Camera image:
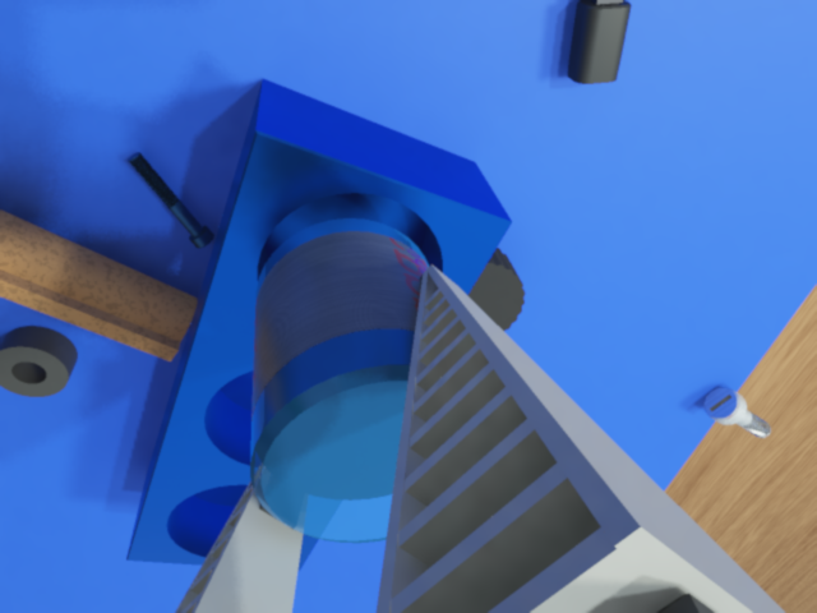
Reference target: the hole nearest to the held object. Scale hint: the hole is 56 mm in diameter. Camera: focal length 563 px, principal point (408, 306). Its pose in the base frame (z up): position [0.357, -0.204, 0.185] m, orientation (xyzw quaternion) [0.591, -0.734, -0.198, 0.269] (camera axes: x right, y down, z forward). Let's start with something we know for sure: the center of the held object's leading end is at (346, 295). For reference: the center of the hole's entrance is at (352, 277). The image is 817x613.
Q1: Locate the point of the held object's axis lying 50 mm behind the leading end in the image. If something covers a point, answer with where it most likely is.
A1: (372, 420)

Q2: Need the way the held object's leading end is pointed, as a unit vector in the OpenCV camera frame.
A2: [-0.20, -0.55, 0.81]

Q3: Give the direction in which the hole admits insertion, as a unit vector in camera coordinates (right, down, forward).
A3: [-0.16, -0.61, 0.78]

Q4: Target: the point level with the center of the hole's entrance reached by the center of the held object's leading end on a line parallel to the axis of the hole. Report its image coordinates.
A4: (343, 275)

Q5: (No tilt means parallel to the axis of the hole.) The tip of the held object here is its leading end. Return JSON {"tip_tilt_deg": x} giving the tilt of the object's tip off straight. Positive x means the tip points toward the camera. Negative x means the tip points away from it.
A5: {"tip_tilt_deg": -4}

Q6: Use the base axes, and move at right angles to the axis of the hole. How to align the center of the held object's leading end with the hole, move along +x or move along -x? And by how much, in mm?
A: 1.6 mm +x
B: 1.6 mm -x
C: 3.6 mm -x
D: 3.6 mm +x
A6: B

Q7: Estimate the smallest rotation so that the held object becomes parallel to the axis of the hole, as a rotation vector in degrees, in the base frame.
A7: [-3, -3, 0]

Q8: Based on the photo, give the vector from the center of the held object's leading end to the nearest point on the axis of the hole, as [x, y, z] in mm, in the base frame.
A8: [-1.6, -2.4, 0.0]

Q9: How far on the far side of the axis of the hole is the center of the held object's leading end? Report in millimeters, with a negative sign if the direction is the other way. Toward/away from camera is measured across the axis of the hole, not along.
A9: -1.3

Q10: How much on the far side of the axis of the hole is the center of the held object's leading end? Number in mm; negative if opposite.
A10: -1.3

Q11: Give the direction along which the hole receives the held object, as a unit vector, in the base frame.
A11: [0.00, 0.00, -1.00]

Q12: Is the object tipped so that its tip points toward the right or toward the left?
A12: Its tip points toward the left.

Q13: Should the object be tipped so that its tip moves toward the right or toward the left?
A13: Its tip should move toward the right.

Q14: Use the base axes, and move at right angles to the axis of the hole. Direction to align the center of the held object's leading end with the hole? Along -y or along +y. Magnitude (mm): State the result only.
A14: -y, 2.4 mm
